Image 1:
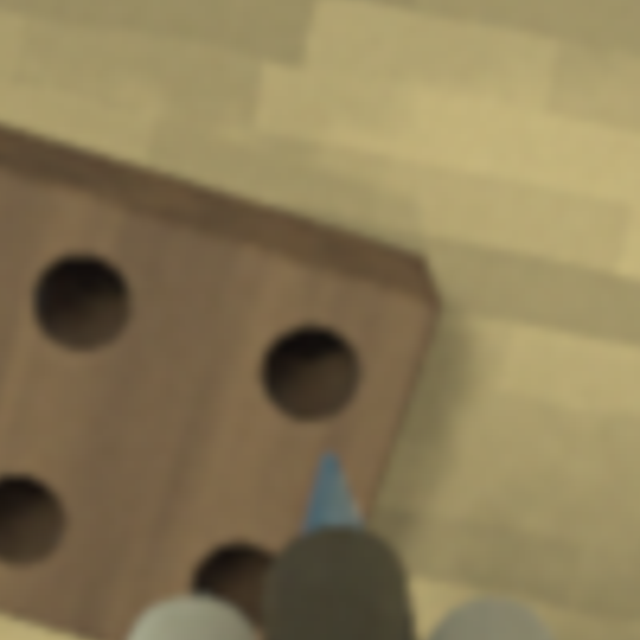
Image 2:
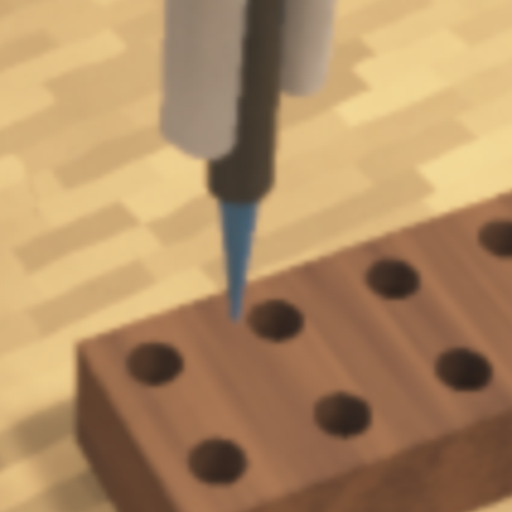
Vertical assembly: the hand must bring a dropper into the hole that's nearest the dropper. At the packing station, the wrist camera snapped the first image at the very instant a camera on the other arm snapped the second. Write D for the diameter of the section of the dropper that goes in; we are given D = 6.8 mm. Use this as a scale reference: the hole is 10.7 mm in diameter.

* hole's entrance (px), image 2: [217, 461]
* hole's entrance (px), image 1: [310, 373]
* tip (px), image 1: [329, 460]
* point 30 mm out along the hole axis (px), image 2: [226, 348]
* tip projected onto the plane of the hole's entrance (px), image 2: [221, 474]
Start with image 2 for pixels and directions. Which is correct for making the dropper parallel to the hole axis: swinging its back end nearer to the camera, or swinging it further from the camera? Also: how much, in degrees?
1 degree nearer
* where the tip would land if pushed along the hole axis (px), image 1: [323, 350]
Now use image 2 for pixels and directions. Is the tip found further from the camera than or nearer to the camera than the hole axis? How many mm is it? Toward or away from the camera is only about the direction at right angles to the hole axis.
3 mm nearer
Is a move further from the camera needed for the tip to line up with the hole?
yes
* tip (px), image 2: [234, 318]
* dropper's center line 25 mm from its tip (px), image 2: [238, 201]
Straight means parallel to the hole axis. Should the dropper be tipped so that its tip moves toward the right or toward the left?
Its tip should move toward the left.
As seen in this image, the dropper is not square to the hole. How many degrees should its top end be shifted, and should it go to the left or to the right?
2 degrees, to the right
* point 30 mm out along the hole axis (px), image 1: [312, 453]
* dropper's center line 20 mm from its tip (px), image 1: [334, 546]
